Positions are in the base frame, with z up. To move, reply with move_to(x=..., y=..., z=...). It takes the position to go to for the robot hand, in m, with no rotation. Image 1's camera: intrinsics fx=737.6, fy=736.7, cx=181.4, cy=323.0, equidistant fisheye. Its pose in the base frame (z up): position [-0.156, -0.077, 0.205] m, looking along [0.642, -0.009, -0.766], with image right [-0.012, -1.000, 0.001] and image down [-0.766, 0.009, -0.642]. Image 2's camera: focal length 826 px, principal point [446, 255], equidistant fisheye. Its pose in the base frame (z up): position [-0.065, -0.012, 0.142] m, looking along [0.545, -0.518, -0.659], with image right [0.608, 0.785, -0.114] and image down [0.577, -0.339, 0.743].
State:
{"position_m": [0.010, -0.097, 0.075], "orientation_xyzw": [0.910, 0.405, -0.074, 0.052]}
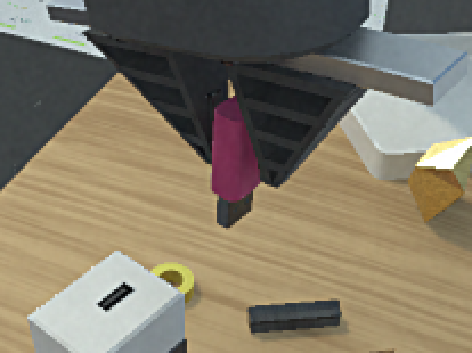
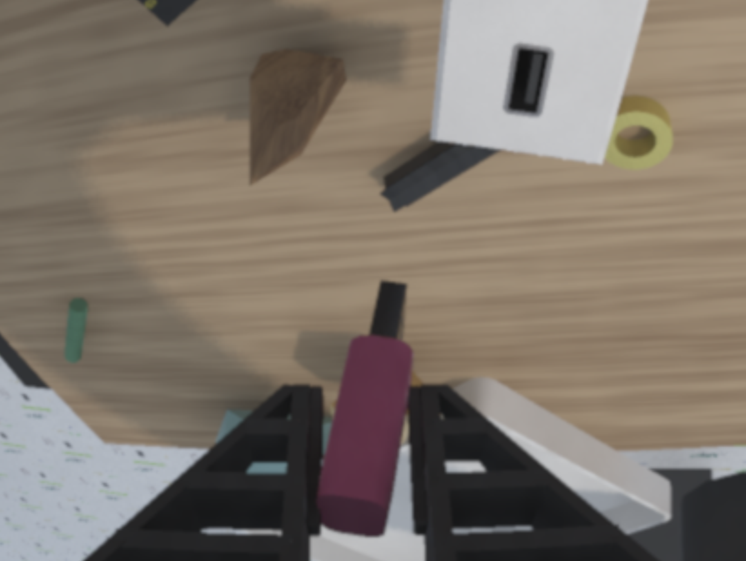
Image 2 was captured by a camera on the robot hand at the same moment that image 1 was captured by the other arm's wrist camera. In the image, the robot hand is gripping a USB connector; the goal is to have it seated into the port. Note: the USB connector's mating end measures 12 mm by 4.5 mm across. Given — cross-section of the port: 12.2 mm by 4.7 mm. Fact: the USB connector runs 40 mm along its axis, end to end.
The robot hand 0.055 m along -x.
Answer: move_to(x=-0.045, y=-0.097, z=0.075)

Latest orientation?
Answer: [0.910, 0.405, -0.074, 0.052]

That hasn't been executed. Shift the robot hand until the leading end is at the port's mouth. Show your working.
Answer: Now at [0.010, -0.097, 0.075]
Move by [-0.015, 0.036, -0.019]
x: 0.010 - 0.015 = -0.005
y: -0.097 + 0.036 = -0.061
z: 0.075 - 0.019 = 0.056
Answer: move_to(x=-0.005, y=-0.061, z=0.056)
